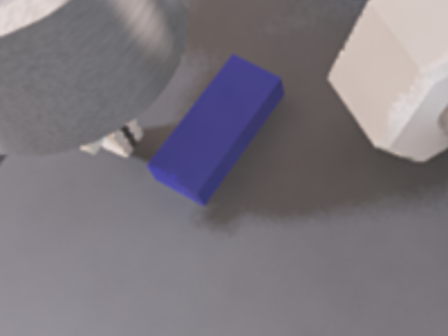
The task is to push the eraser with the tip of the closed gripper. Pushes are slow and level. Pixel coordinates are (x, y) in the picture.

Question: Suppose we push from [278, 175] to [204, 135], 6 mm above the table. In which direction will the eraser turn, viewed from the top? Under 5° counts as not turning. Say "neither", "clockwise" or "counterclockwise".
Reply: clockwise
